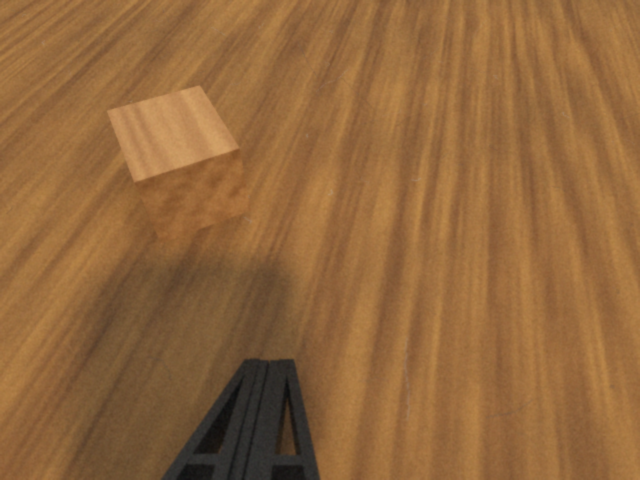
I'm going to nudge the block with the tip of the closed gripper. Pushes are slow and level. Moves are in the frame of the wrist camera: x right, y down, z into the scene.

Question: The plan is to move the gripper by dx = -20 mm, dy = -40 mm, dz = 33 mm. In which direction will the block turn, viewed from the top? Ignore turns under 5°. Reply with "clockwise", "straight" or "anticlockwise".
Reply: anticlockwise

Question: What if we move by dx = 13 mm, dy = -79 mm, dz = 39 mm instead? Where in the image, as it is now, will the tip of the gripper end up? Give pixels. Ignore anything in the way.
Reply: [333, 44]

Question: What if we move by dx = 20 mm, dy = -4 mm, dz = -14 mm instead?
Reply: [385, 369]

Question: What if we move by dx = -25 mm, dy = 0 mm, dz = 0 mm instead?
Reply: [137, 370]
